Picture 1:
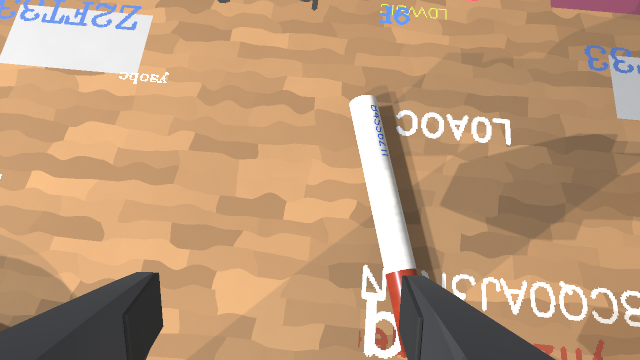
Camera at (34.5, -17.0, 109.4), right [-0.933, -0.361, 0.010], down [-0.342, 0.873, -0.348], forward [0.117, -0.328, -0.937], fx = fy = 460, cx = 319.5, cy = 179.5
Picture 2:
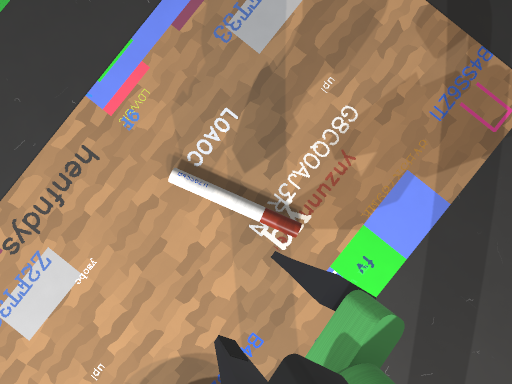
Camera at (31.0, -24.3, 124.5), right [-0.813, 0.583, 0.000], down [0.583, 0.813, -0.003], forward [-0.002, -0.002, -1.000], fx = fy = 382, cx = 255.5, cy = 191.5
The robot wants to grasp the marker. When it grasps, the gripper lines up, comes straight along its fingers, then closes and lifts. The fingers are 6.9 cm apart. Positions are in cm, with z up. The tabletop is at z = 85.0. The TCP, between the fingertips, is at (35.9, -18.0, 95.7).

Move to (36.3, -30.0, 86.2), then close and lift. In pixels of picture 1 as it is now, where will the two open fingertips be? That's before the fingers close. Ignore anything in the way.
(307, 112) and (428, 114)

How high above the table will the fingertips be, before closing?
1.2 cm

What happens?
It's held firmly, and lifts cleanly.

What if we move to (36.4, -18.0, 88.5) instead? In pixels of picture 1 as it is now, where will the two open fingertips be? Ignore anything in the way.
(202, 312) and (360, 314)

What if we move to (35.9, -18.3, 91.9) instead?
(198, 300) and (385, 303)

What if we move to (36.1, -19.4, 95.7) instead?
(178, 249) and (408, 252)

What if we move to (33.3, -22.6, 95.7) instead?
(305, 189) and (523, 192)

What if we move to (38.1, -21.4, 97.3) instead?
(132, 149) and (373, 153)

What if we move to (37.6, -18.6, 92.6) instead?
(153, 274) and (344, 277)
